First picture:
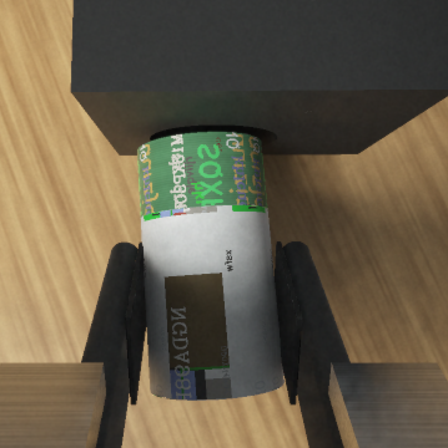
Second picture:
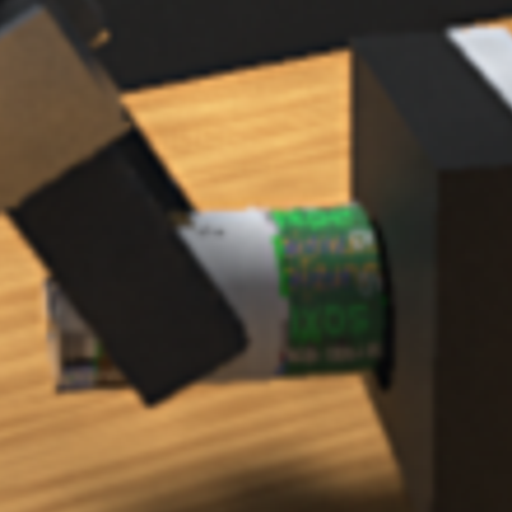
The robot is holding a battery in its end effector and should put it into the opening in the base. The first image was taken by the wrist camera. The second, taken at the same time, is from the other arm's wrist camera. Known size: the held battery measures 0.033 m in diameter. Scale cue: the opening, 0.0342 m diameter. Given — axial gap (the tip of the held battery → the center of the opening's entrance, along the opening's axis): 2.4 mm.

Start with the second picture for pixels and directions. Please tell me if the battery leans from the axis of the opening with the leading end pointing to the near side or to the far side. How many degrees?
4.5° to the far side

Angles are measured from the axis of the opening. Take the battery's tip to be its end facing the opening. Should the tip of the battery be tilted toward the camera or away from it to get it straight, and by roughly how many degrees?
Toward the camera, 4.5°

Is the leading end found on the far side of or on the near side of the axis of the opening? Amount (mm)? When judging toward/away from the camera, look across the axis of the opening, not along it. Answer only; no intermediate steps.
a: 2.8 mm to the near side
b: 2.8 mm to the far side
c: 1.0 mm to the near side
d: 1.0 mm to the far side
b

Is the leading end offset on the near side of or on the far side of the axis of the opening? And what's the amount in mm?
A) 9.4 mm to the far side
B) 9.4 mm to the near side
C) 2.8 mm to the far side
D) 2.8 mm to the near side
C
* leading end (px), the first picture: (198, 146)
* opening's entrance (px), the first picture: (213, 139)
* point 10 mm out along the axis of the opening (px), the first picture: (213, 176)
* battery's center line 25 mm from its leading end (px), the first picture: (206, 240)
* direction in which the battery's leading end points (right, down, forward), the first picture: [-0.07, -0.98, 0.19]
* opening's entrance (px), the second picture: (376, 304)
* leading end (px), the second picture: (360, 289)
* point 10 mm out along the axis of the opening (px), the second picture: (325, 307)
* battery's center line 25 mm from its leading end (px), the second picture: (235, 296)
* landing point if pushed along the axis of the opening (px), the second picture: (372, 288)
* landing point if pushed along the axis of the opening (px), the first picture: (198, 138)

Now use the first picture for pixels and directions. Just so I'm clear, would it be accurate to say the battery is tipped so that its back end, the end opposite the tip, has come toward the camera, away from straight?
Yes
